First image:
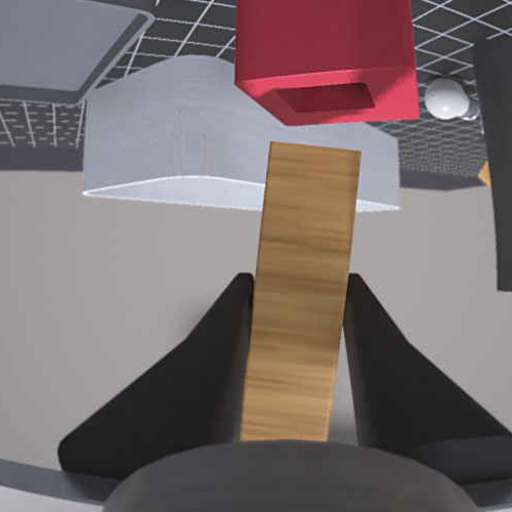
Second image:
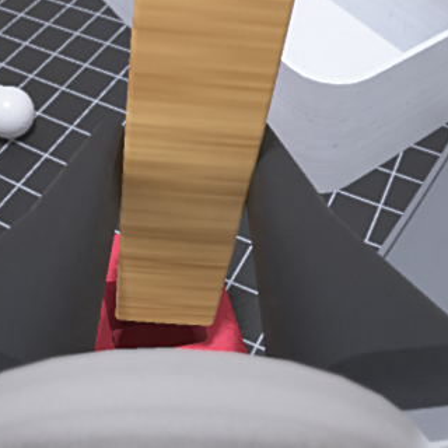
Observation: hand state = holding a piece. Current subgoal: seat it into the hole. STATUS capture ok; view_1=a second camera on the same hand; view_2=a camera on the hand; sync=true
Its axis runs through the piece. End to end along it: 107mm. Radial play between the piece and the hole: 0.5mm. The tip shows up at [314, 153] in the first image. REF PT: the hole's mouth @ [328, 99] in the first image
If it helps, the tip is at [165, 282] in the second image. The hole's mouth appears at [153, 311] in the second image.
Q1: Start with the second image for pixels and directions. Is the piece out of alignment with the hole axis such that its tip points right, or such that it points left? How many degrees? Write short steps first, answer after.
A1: Tip at [165, 282]
50 mm back along its center line: [186, 143]
If it were straight, that would be at [155, 147]
The difference has a component of 31.4 px right
At about 5.07 px/mm, that's 31.4 / 5.07 = 6.2 mm
Its back end leans asin(6.2 / 50) = 7° that way, so its tip points left
=> 7° left
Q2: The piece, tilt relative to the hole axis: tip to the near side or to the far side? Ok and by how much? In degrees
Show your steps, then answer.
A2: If it were straight, the piece would be seen about 32° from end-on
It's seen about 34° from end-on
Its back end leans 34 - 32 = 2° to the far side, so its tip points to the near side
=> 2° to the near side
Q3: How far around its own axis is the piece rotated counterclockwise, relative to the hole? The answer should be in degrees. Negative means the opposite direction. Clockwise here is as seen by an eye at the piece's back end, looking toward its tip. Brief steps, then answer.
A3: Across its tip, its midline runs from [118, 278] to [213, 285]
Matched to the hole, that would run from [119, 288] to [211, 275]
So it's rolled about 14° clockwise
=> -14
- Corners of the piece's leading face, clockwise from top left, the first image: [269, 141], [362, 151], [352, 163], [275, 155]
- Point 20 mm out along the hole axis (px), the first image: [329, 167]
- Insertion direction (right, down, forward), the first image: [-0.01, -1.00, 0.02]
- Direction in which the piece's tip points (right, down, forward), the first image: [0.11, -0.99, -0.01]
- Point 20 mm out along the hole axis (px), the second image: [148, 272]
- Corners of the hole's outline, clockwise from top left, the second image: [100, 283], [186, 265], [209, 340], [116, 360]
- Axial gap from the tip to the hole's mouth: 16.1 mm
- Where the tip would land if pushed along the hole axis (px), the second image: [168, 313]
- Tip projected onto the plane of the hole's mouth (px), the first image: [313, 98]
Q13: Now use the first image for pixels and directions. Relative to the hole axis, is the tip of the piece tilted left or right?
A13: Right
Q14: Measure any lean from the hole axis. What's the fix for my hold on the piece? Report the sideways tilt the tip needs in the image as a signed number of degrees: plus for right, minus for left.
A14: -7°
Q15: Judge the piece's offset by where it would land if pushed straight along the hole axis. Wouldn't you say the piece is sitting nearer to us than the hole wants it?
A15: Yes
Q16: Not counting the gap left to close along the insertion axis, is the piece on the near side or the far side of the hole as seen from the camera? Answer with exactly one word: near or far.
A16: near
